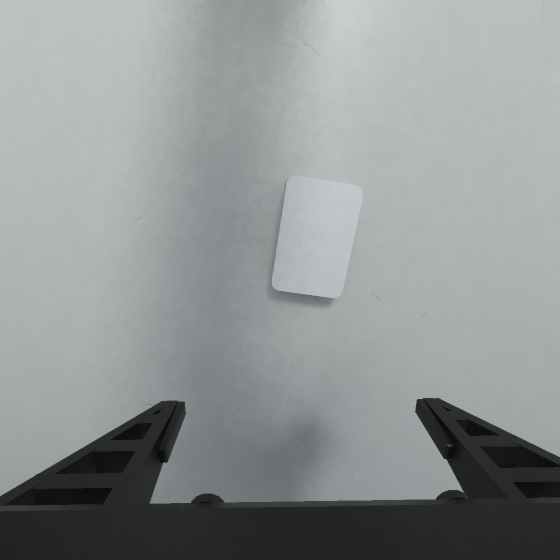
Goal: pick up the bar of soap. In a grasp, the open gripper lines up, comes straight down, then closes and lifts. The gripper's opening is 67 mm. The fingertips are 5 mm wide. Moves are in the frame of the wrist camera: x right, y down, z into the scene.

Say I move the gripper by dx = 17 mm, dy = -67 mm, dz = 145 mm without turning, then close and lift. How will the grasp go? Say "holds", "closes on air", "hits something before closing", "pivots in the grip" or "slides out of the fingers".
holds

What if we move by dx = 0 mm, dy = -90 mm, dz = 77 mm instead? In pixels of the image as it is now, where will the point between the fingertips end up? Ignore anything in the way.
(291, 177)

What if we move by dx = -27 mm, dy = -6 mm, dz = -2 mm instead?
(205, 387)

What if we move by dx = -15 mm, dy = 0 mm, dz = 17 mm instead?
(253, 387)

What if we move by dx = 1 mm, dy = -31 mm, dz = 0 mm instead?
(305, 298)

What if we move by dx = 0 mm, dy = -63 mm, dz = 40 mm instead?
(295, 216)

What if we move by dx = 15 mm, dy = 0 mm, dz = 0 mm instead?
(351, 406)

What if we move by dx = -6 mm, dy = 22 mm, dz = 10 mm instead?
(280, 463)
